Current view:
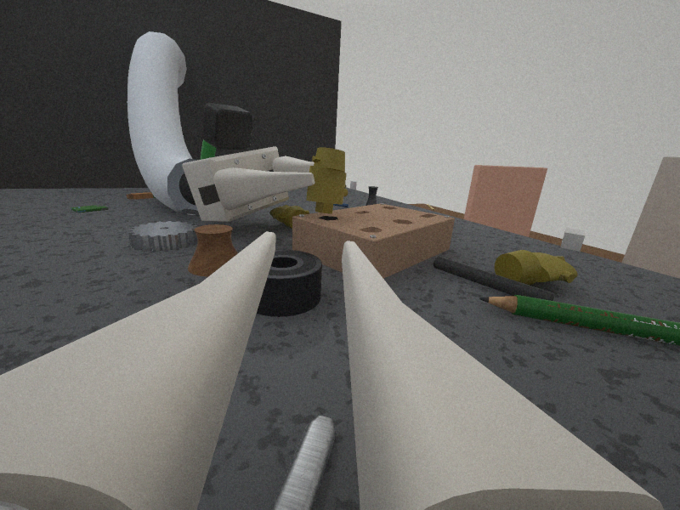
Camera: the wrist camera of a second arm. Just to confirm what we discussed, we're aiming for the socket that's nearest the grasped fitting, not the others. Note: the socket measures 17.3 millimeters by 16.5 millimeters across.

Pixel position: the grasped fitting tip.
[324, 212]
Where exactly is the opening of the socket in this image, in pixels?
[328, 218]
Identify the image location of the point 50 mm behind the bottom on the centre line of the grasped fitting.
[331, 151]
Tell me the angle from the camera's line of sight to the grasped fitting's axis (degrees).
87°
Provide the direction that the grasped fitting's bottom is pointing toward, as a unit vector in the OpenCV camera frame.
[-0.13, 0.97, 0.18]
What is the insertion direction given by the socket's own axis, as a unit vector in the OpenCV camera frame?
[-0.06, 0.94, 0.33]
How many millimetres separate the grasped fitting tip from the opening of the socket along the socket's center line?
3.6 mm
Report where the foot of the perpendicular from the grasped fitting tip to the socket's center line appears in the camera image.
[328, 213]
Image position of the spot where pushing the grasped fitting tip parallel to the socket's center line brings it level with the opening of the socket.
[323, 216]
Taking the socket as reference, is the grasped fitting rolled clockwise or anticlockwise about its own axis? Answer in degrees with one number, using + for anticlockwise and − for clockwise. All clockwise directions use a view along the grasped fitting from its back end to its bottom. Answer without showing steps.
0
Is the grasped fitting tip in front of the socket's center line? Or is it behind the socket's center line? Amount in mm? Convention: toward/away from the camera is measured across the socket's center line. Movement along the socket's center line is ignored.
Unclear from this view: probably between 11.0 mm in front and 6.0 mm behind. A closer look or another angle would help.
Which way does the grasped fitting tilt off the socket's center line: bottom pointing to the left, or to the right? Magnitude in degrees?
Left, 4°
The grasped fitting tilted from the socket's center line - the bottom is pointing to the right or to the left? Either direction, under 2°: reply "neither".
Left
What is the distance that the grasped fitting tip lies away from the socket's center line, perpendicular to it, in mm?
5.5 mm
